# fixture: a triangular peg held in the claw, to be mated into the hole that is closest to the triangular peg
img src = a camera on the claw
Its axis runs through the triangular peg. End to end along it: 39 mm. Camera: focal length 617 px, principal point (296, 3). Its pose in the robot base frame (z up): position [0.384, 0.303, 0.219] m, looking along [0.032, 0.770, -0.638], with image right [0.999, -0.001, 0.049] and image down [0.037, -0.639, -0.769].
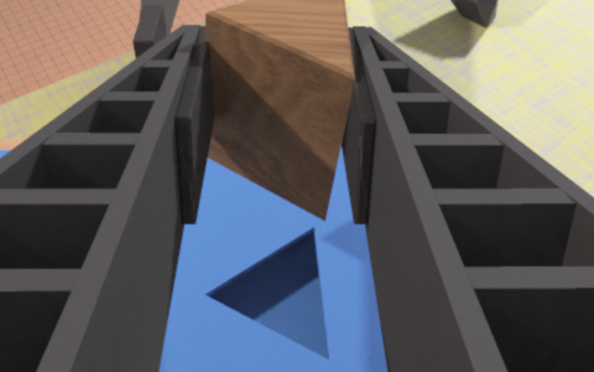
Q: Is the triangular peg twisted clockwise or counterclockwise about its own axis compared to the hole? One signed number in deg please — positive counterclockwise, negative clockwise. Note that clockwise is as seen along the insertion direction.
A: -4

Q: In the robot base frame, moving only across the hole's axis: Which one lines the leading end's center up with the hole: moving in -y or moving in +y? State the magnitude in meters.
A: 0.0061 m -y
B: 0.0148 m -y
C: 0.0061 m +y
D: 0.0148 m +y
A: B

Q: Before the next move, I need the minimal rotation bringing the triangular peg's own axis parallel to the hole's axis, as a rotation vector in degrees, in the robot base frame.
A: [1, -2, 0]

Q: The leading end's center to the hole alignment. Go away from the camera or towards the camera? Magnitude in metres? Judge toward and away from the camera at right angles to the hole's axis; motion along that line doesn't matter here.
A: 0.0147 m towards

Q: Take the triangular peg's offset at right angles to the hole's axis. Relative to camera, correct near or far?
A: Near

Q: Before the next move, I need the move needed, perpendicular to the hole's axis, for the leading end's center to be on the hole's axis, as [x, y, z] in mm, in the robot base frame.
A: [1.0, -14.8, 0.0]

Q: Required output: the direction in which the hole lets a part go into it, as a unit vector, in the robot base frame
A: [0.00, 0.00, -1.00]

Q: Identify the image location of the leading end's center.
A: (283, 161)

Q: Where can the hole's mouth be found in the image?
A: (282, 290)

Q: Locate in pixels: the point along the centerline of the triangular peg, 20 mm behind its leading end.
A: (291, 94)

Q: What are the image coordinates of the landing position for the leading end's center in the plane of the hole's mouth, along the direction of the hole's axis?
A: (279, 225)

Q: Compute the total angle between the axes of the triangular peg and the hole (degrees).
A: 2
